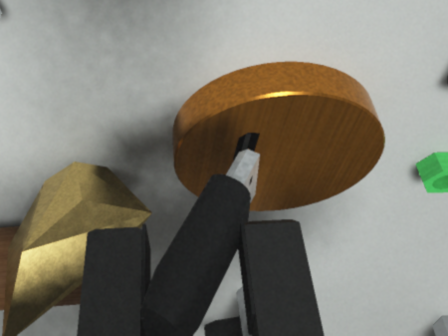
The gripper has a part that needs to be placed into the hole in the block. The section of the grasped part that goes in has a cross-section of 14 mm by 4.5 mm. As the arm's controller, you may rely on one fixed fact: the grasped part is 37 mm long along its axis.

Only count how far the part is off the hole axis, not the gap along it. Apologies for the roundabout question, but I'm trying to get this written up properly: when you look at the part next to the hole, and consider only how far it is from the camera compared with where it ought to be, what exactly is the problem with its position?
It's too close to the camera
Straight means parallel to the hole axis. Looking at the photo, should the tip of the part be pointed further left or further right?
It should be pointed further left.
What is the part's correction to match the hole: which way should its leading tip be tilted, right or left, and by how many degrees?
Left, 30 degrees
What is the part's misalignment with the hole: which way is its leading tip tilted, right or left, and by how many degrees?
Right, 30 degrees
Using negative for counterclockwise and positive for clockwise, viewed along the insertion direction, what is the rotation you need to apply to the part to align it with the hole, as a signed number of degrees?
+7°
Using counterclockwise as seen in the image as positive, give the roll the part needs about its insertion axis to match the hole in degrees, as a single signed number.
-7
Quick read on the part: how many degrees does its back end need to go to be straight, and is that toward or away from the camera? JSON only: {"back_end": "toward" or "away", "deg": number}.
{"back_end": "away", "deg": 10}
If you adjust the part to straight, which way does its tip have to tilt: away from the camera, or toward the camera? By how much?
Toward the camera, 10 degrees
